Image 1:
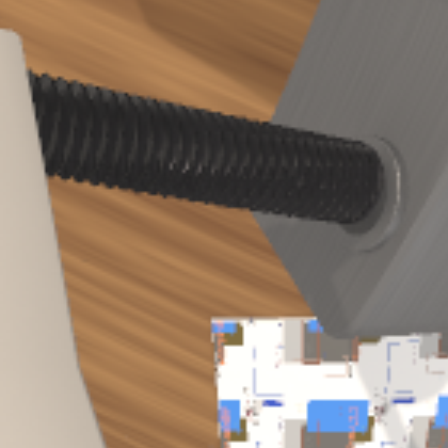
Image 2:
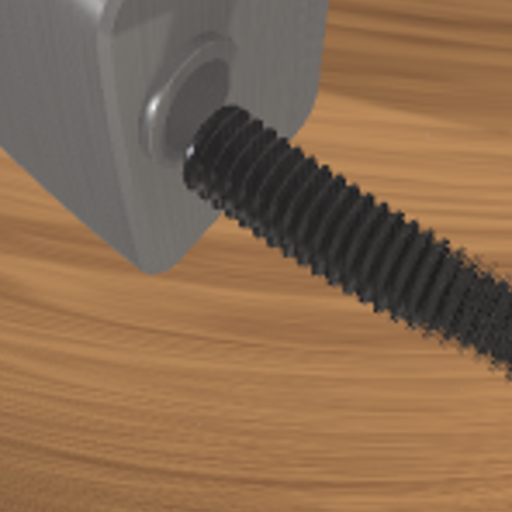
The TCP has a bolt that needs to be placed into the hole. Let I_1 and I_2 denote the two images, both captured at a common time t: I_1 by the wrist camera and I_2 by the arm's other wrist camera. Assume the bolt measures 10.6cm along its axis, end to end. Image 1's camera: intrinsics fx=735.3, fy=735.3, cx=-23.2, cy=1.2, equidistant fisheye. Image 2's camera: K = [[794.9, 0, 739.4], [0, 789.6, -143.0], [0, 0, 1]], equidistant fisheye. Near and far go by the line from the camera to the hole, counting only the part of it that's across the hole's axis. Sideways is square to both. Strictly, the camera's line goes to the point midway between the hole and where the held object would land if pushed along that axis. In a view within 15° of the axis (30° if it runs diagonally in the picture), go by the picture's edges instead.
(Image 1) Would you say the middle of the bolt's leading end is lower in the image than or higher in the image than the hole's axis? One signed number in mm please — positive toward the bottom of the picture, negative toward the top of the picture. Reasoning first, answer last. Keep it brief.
Tip at (357, 183), hole at (359, 193)
Gap along the axis ≈ 5.4 mm
Pushed straight in, it lands at (373, 185)
Its miss has a component of 9.8 px toward the top of the picture
Scale that way ≈ 4.12 px/mm
Offset = 9.8 / 4.12 = 2.4 mm
Final answer: -2.4
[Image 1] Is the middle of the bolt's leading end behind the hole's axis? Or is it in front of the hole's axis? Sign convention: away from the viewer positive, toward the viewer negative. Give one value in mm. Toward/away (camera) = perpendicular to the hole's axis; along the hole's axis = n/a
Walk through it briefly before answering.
Image 1: tip at (357, 183), hole at (359, 193)
Image 2: tip at (211, 145), hole at (198, 106)
Let g be the gap along the axis, d the offset away from image 1's camera, and s the offset downward in image 1
s ≈ -2.4 mm
In image 1 it looks 0.8 mm out along the axis: 0.75 g + 0.66 d + 0.01 s = 0.8
In image 2 it looks 5.0 mm across the axis (down is positive): -1.0 d - 0.04 s = 5.0
Solving: g = 5.4 mm, d = -4.9 mm
Final answer: -4.9
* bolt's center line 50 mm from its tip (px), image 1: (180, 152)
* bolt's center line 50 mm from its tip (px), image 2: (436, 288)
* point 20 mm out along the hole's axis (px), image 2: (280, 161)
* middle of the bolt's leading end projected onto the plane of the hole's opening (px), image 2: (190, 130)
